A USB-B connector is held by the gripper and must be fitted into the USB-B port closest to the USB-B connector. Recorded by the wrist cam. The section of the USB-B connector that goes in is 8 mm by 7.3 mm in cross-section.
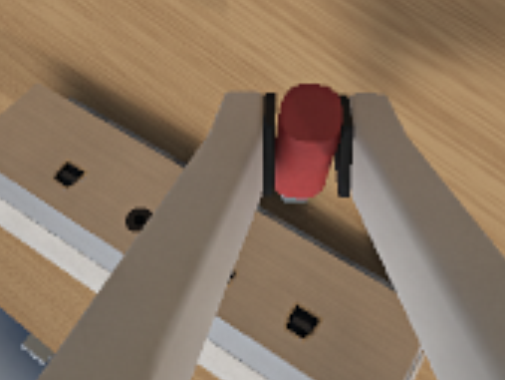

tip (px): (295, 187)
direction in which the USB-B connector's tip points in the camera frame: [-0.07, 0.51, 0.86]
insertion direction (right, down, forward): [-0.03, 0.71, 0.70]
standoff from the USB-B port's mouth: 71.4 mm
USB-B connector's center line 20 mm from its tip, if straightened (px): (297, 139)
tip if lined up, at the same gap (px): (312, 198)
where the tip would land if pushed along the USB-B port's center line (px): (287, 313)
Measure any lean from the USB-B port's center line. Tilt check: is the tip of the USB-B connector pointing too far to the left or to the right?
left
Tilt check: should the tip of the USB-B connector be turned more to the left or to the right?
right
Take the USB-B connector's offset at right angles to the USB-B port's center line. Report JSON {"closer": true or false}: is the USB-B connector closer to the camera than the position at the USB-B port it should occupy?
{"closer": false}
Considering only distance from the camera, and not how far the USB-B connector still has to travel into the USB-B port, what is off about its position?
It is too far from the camera
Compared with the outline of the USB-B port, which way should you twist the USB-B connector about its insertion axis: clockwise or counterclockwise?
Twist it clockwise.
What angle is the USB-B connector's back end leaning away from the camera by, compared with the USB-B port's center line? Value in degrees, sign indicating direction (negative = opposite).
-14
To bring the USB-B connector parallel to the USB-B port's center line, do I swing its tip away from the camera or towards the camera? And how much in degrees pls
14° towards
